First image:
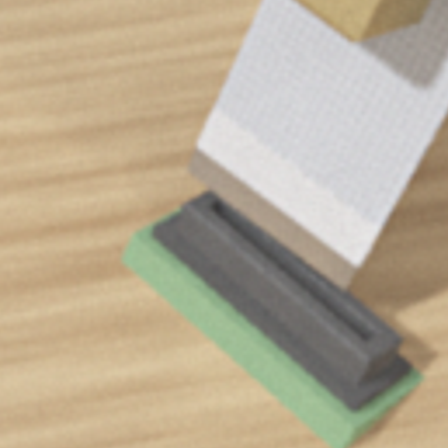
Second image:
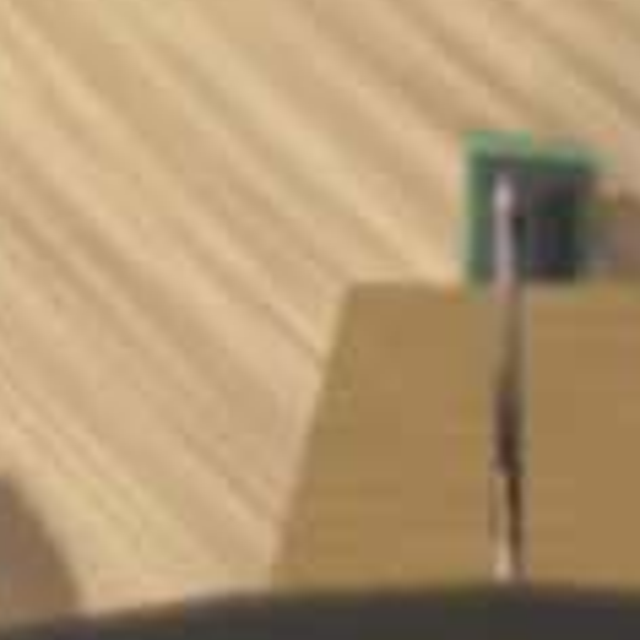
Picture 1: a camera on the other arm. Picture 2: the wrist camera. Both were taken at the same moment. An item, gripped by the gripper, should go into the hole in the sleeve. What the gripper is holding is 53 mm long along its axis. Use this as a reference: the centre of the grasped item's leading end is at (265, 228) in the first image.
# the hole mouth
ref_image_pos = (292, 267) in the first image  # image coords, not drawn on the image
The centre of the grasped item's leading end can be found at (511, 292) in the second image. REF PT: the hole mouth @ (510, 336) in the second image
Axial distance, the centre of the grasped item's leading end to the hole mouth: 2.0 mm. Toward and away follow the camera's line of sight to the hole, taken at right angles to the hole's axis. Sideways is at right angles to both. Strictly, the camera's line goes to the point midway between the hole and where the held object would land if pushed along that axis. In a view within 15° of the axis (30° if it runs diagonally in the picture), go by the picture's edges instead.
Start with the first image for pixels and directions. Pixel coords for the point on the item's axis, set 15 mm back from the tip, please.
(313, 133)

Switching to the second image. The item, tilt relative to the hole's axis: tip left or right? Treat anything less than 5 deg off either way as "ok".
Left

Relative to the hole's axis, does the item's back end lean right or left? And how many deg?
Right, 10.3 deg

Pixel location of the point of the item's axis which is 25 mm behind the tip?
(510, 383)

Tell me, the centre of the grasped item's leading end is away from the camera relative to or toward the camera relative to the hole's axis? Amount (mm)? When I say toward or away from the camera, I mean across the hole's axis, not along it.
Toward, 5.4 mm

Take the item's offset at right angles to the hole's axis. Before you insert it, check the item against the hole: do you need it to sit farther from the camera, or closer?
Farther

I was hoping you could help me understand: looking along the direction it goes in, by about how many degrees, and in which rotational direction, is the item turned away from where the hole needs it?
5.1° counterclockwise

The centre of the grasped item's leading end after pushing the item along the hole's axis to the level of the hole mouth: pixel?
(515, 286)

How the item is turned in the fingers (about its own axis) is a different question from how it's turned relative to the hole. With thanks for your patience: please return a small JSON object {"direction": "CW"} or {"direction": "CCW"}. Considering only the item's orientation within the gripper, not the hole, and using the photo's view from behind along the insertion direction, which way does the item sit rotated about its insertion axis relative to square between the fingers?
{"direction": "CCW"}

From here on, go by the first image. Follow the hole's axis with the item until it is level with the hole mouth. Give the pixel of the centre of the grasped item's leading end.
(261, 239)

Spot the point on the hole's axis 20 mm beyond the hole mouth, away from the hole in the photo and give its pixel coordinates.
(339, 151)

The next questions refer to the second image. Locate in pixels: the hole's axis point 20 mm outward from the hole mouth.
(469, 408)

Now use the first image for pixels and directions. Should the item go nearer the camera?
Yes
